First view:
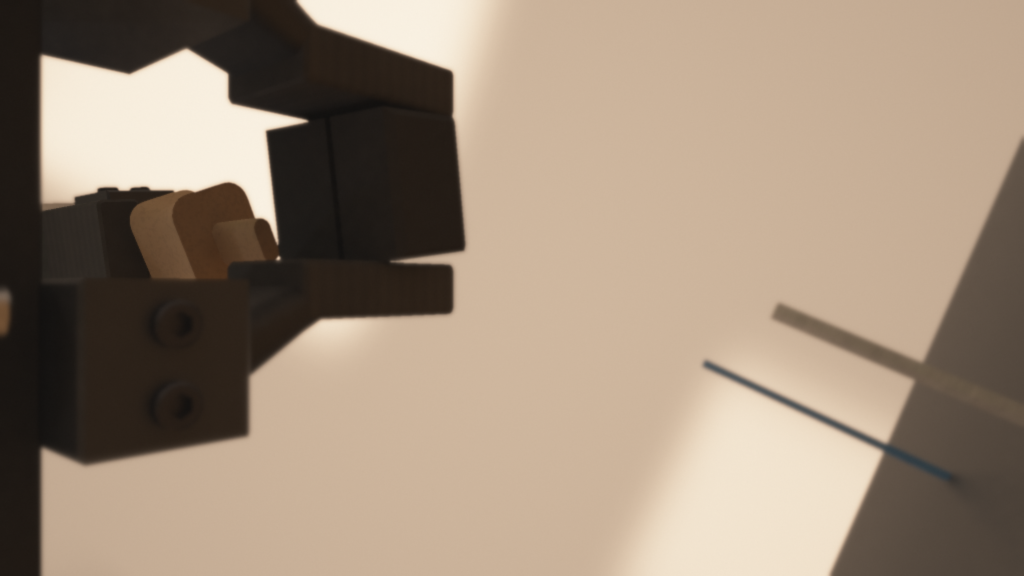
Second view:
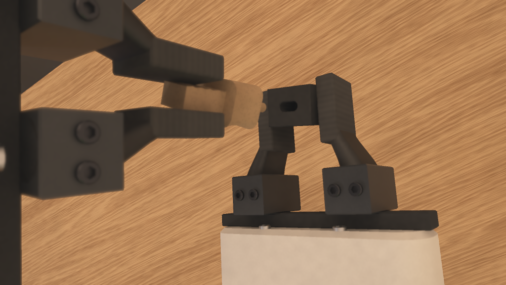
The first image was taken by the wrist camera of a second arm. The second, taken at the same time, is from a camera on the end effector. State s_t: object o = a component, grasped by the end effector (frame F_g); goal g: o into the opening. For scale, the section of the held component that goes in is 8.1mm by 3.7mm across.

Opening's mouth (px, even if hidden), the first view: (311, 198)
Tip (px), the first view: (267, 240)
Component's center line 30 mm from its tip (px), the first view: (171, 249)
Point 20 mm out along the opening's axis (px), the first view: (231, 207)
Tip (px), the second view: (258, 106)
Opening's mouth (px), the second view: (287, 106)
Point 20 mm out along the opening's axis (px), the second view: (258, 105)
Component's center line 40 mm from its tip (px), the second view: (178, 96)
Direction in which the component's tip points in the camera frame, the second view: [0.64, 0.00, 0.77]
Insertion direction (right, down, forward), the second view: [0.63, -0.05, 0.78]
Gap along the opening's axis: 11.9 mm
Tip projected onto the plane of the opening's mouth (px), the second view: (275, 107)
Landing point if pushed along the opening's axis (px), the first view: (315, 236)

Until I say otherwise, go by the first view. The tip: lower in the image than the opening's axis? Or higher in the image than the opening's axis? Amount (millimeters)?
Lower, 6.2 mm

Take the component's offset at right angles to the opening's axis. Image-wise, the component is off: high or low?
Low

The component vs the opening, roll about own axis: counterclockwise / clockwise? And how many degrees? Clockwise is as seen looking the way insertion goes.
Clockwise, 15.5 deg

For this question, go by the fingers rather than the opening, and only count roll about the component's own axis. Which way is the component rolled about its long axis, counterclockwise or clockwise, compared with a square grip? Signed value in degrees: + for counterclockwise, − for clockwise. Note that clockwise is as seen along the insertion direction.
-15.5

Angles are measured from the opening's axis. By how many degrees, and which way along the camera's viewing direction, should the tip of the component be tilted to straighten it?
3.0° away from the camera

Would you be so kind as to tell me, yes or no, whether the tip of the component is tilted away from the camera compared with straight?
No
